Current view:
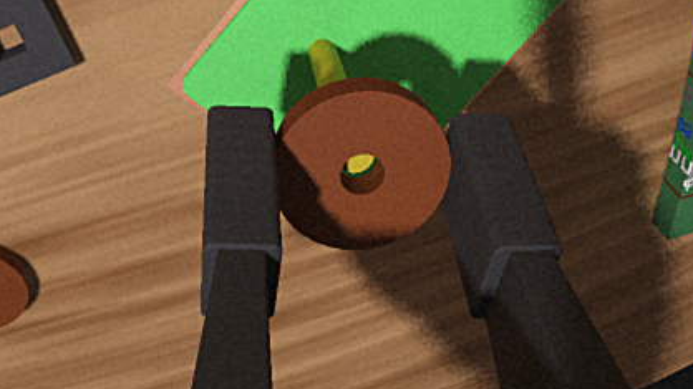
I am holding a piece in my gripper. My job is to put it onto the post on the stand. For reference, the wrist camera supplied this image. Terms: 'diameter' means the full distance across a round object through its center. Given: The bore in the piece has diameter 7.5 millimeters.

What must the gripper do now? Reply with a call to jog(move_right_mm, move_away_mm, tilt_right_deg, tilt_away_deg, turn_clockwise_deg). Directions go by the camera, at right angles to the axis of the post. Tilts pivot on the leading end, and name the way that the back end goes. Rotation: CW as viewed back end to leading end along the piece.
jog(-0.2, 0.4, 0, 0, 0)
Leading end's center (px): [357, 157]
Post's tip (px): [355, 156]
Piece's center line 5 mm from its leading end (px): [361, 171]
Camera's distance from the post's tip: 13.8 cm
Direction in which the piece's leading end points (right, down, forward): [0.00, -0.39, 0.92]
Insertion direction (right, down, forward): [-0.01, -0.39, 0.92]
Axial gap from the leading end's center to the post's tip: 1 mm
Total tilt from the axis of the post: 0.1°
